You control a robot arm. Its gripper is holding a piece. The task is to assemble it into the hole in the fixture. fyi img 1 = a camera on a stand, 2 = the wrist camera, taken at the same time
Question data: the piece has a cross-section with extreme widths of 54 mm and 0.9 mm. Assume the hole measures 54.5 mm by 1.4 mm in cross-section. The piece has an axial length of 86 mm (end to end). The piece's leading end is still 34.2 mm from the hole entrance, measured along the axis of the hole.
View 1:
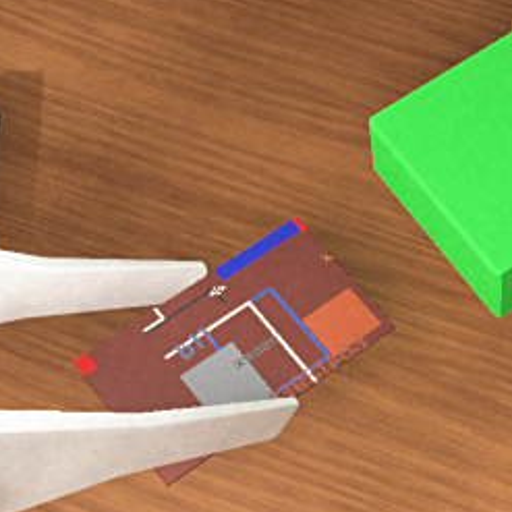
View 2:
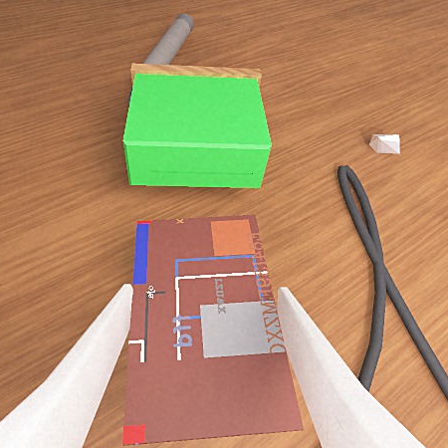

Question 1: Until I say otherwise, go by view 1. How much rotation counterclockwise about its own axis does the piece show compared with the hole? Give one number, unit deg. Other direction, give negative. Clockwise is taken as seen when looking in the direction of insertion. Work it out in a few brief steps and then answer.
Across its tip, its midline runs from x=298, y=220 to x=392, y=324
Matched to the hole, that would run from x=298, y=217 to x=393, y=326
So it's rolled about 3° counterclockwise
Final answer: +3

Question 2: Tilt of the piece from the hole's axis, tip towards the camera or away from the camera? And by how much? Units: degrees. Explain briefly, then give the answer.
If it were straight, the piece would be seen about 78° from end-on
It's seen about 74° from end-on
Its tail end leans 78 - 74 = 4° towards the camera, so its tip points away from the camera
Final answer: Away, 4°

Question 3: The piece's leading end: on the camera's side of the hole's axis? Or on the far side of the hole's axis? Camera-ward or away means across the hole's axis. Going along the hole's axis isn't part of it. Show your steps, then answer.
View 1: tip at x=344, y=271, hole at x=436, y=230
View 2: tip at x=196, y=218, hole at x=201, y=173
Let g be the gap along the axis, d the offset away from view 1's camera, and s the offset downward in view 1
s ≈ -5.0 mm
In view 1 it looks 32.1 mm out along the axis: 0.96 g + 0.27 d = 32.1
In view 2 it looks -2.8 mm across the axis (right is positive): -0.49 d + 0.87 s = -2.8
Solving: g = 34.3 mm, d = -3.2 mm
Final answer: Camera's side

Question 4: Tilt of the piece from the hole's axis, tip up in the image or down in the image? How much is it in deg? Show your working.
Tip at x=344, y=271
50 mm back along its center line: x=216, y=357
If it were straight, that would be at x=213, y=354
The difference has a component of 3.8 px down in the image
At about 3.18 px/mm, that's 3.8 / 3.18 = 1.2 mm
Its tail end leans asin(1.2 / 50) = 1° that way, so its tip points up in the image
Final answer: Up, 1°
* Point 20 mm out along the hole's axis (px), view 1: x=387, y=262
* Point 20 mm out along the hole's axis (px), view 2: x=202, y=201
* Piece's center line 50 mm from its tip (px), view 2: x=204, y=322
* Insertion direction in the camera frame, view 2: [-0.02, -0.77, 0.64]
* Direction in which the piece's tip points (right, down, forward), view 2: [-0.07, -0.74, 0.67]
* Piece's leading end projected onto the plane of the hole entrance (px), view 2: x=195, y=166
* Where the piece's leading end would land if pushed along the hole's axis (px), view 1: x=430, y=216

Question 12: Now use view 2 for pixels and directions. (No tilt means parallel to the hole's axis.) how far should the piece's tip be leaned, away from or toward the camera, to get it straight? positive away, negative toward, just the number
-2°

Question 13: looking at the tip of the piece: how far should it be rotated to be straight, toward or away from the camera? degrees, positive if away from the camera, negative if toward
-2°
